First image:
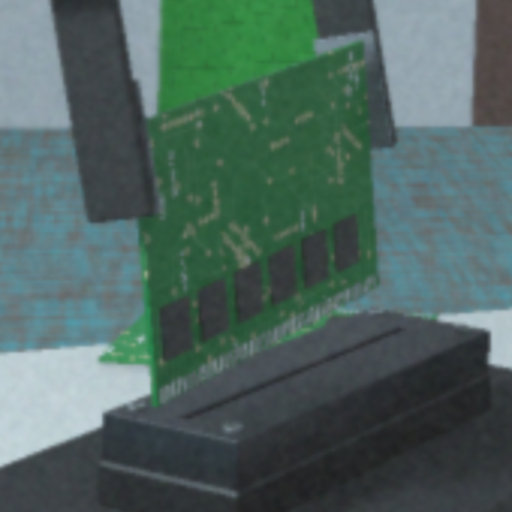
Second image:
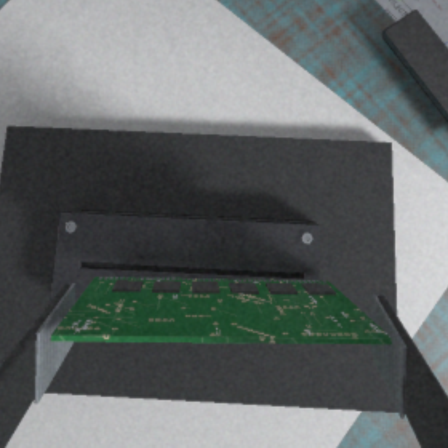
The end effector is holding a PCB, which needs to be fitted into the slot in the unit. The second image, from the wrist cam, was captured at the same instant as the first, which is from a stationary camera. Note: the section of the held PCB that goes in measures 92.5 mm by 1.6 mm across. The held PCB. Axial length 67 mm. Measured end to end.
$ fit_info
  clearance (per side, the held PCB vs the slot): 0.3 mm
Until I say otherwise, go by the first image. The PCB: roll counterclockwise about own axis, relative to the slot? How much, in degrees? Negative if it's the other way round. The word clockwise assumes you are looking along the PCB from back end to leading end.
1
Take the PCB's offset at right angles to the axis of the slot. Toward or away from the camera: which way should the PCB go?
Away from the camera
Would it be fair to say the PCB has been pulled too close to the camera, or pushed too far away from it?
pulled
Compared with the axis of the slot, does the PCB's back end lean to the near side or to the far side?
near side
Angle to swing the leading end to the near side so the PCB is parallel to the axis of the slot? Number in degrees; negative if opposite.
2
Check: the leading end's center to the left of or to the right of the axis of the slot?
left
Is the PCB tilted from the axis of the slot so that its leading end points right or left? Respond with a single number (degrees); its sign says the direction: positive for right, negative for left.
5
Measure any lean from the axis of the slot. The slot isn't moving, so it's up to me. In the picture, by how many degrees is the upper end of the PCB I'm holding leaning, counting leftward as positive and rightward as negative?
5°
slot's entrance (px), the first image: (301, 369)
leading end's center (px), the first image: (273, 342)
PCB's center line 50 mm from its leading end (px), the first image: (259, 147)
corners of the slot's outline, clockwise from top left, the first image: (183, 415), (397, 327), (404, 328), (191, 417)
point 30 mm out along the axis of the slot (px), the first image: (305, 253)
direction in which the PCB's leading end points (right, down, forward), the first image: [0.03, 0.99, 0.17]
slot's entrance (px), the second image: (191, 270)
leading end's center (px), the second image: (213, 280)
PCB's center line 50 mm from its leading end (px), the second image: (221, 320)
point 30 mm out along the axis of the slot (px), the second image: (185, 284)
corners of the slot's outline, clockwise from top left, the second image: (84, 262), (300, 273), (299, 279), (84, 268)
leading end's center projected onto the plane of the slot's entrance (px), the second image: (214, 276)
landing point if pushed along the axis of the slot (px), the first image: (272, 377)
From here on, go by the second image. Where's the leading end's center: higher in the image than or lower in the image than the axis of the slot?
lower
